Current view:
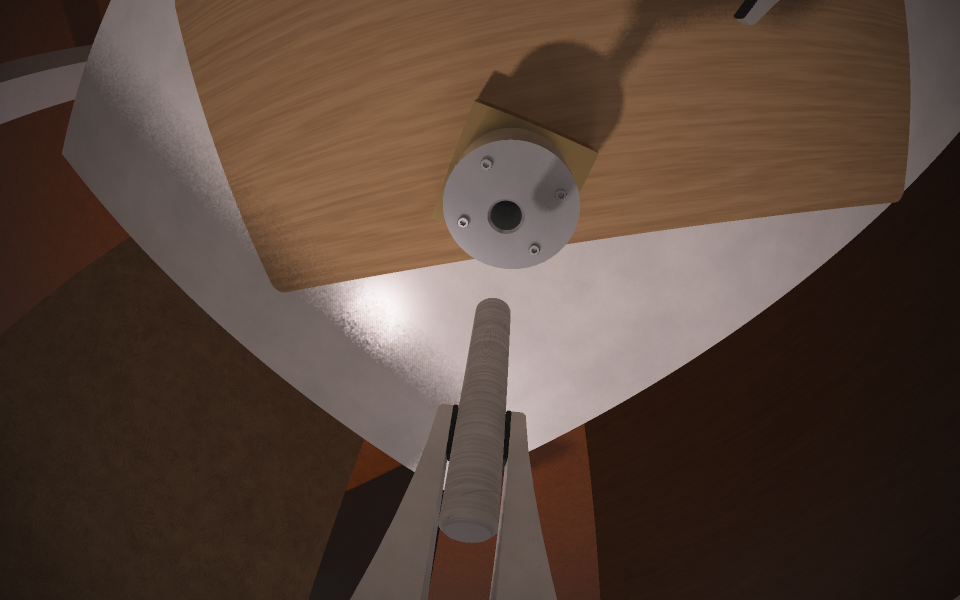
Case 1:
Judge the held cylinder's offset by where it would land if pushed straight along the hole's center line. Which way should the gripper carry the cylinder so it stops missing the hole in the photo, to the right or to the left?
It should carry it to the right.
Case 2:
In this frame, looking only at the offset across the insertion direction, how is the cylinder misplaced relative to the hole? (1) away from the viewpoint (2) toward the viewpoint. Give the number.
1
